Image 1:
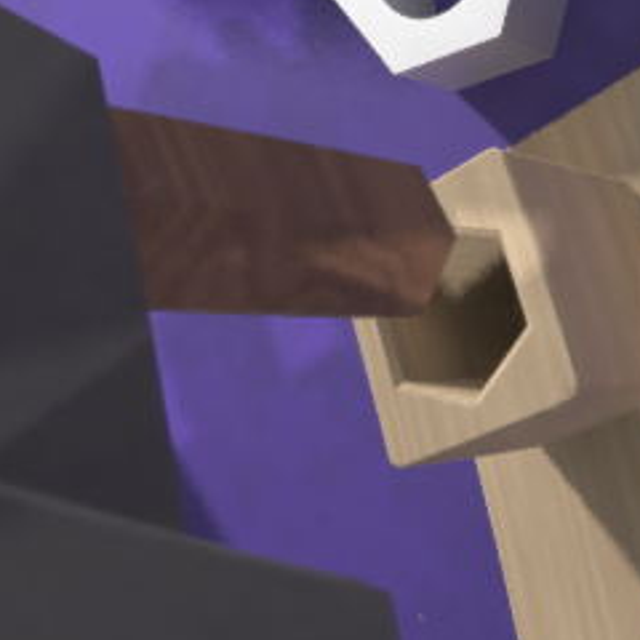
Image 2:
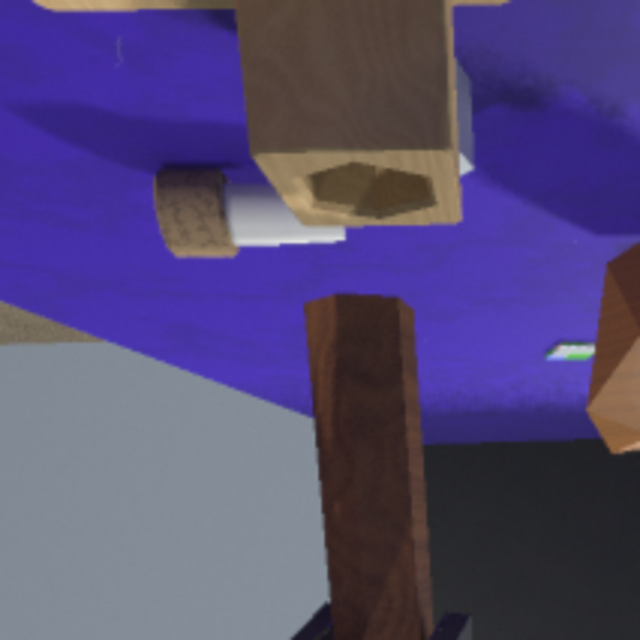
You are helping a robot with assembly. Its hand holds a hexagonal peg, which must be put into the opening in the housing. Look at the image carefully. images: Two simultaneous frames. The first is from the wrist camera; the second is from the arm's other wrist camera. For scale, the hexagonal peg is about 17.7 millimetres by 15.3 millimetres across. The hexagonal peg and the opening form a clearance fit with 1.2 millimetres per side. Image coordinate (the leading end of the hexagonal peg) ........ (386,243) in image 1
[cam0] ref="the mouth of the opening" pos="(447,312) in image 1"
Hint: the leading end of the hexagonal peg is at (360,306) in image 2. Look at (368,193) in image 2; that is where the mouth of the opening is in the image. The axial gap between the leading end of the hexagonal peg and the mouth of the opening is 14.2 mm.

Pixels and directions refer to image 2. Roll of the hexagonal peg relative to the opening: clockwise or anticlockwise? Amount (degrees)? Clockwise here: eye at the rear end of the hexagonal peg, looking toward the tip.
anticlockwise, 10°
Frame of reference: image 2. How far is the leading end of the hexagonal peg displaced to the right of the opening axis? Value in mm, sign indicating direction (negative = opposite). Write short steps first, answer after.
Tip at (360,306), opening at (368,193)
Gap along the axis ≈ 14.2 mm
Pushed straight in, it lands at (352,208)
Its miss has a component of 16.5 px to the left
Scale that way ≈ 6.69 px/mm
Offset = 16.5 / 6.69 = 2.5 mm
So: -2.5
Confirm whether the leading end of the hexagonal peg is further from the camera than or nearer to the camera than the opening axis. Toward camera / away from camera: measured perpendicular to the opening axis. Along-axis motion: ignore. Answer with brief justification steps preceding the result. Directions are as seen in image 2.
Image 2: tip at (360,306), opening at (368,193)
Image 1: tip at (386,243), opening at (447,312)
Let g be the gap along the axis, d the offset away from image 2's camera, and s the offset to the right in image 2
s ≈ -2.5 mm
In image 2 it looks 15.5 mm out along the axis: 0.95 g + 0.32 d = 15.5
In image 1 it looks -7.0 mm across the axis (down is positive): -0.97 d + 0.26 s = -7.0
Solving: g = 14.1 mm, d = 6.5 mm
So: further
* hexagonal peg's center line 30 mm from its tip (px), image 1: (190,221)
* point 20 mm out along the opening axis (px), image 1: (345,309)
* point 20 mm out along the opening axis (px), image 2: (378,336)
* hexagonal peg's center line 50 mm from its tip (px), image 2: (383,615)
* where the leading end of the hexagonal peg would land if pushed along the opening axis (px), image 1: (455,250)
